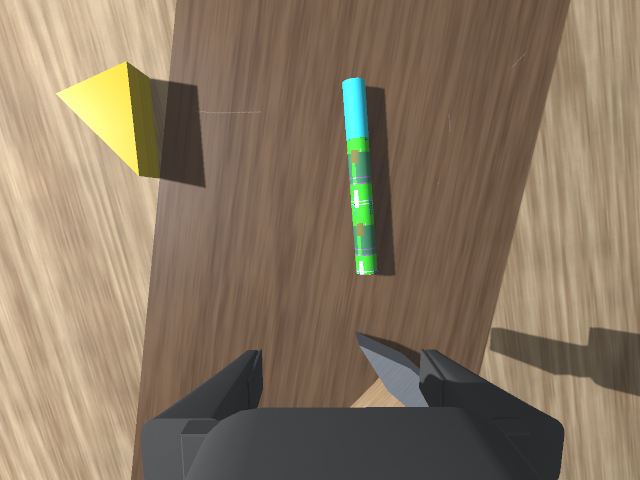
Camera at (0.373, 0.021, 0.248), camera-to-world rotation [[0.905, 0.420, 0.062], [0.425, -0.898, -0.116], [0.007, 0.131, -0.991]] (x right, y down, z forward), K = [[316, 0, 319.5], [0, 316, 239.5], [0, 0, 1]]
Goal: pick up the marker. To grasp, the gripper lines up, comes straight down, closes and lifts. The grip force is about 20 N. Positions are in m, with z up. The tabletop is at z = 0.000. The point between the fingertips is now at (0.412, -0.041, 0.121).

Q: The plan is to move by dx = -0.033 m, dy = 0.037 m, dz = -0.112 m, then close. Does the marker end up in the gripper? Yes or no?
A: No

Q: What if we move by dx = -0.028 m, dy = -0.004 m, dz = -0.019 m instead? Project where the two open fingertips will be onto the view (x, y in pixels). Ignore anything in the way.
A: (212, 332) and (351, 331)

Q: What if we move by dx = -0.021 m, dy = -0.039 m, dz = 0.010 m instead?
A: (171, 443) and (336, 442)

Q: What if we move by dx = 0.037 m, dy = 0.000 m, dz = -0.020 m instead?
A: (337, 377) and (472, 376)

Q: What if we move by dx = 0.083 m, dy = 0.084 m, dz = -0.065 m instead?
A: (459, 249) and (568, 249)

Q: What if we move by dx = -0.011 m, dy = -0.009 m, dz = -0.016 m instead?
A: (239, 358) and (379, 357)

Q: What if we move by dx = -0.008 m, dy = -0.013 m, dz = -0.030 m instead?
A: (249, 353) and (377, 353)

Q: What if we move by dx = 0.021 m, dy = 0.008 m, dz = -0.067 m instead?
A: (315, 315) and (420, 314)

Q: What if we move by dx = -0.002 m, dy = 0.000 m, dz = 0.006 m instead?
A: (255, 375) and (420, 374)
